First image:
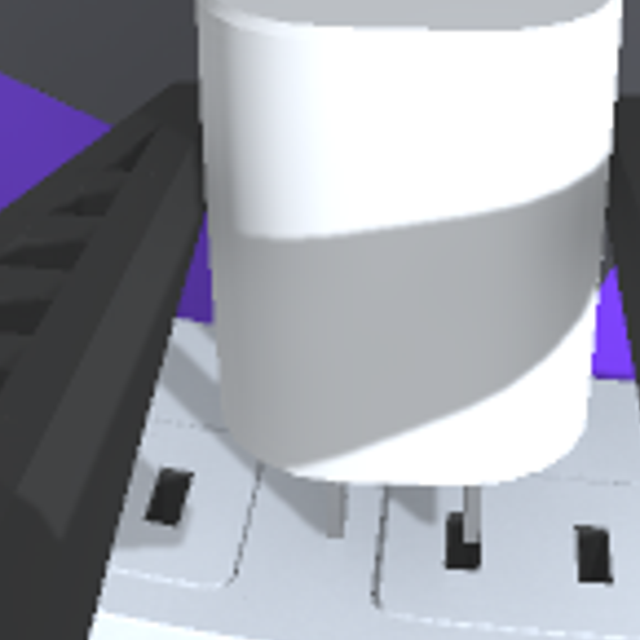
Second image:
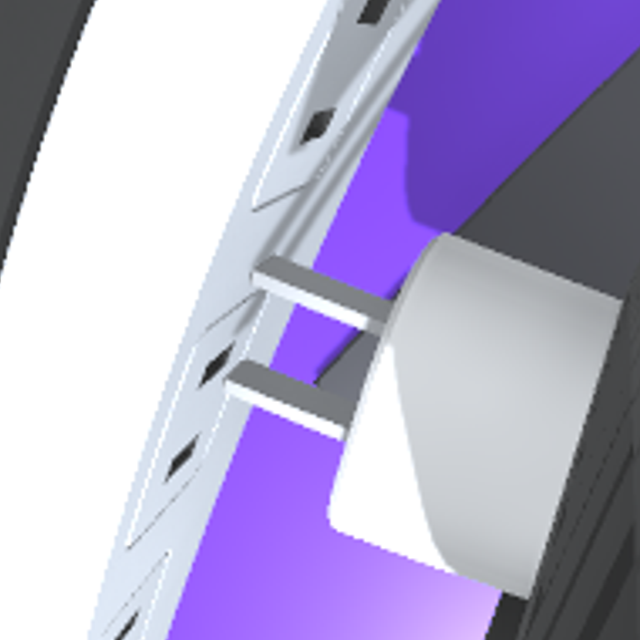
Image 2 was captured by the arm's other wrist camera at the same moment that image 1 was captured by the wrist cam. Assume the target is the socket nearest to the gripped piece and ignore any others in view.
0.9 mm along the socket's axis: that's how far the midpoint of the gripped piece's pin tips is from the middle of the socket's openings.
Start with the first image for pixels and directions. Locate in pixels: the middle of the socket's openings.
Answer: [528, 547]
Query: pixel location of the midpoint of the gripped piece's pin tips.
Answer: [404, 521]
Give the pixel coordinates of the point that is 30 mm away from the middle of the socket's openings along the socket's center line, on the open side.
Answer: [587, 297]
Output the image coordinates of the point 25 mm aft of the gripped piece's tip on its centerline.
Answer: [405, 310]
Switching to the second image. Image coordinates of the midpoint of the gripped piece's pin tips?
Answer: [244, 321]
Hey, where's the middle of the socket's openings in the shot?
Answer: [198, 412]
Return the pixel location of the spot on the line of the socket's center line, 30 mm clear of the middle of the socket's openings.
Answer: [439, 538]
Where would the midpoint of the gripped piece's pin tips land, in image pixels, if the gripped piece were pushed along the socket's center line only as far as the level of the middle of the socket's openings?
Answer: [237, 317]
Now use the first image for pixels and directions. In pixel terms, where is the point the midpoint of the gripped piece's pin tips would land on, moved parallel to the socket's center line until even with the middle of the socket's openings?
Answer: [403, 528]
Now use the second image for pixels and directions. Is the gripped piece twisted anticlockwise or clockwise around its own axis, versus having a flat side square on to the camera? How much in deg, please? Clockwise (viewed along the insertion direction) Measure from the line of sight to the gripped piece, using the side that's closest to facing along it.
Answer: 26 degrees anticlockwise
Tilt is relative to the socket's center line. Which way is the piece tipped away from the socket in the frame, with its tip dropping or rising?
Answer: dropping
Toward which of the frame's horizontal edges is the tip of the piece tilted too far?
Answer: Toward the bottom edge
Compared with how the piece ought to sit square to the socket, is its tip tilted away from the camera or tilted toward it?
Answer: Away from the camera
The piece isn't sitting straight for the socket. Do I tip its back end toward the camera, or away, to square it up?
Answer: Away
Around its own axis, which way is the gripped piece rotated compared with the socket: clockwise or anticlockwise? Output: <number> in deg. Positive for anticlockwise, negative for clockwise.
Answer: 2
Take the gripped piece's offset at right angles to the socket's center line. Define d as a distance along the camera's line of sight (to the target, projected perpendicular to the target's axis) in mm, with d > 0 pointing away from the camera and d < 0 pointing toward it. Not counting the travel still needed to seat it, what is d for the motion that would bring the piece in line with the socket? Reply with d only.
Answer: 5.0
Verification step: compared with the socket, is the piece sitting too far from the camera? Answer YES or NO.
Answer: NO
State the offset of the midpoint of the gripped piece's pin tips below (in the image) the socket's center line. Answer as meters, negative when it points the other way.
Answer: -0.0111
